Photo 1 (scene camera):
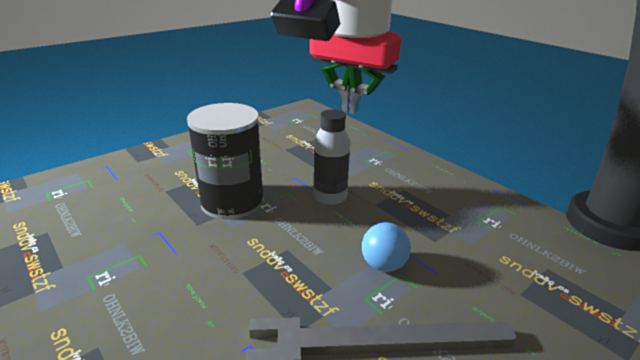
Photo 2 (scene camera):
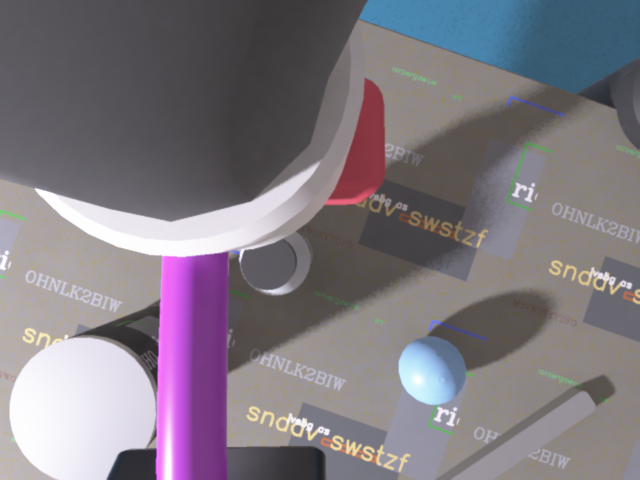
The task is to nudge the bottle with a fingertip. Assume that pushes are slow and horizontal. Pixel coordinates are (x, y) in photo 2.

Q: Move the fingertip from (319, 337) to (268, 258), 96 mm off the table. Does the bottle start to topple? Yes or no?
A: Yes

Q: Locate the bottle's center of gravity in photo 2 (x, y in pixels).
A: (279, 258)
